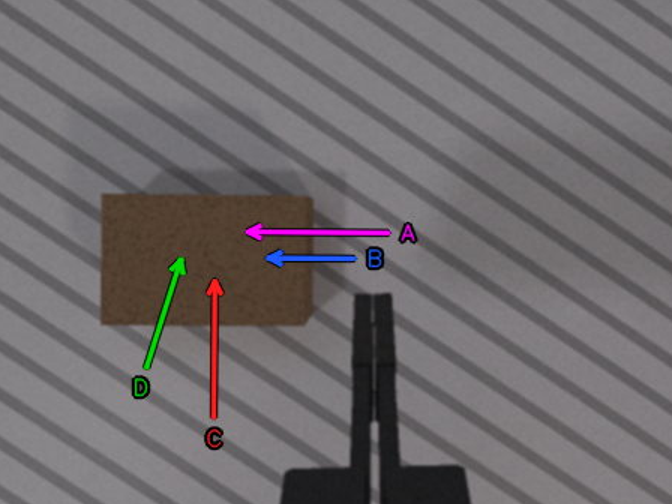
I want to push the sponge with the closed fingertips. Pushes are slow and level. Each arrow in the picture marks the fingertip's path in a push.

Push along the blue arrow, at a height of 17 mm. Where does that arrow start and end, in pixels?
From (353, 258) to (268, 258)

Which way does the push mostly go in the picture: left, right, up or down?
left

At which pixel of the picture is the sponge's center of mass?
(214, 257)

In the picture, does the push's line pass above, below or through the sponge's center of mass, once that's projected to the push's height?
Through it

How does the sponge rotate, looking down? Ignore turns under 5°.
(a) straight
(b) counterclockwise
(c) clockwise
a
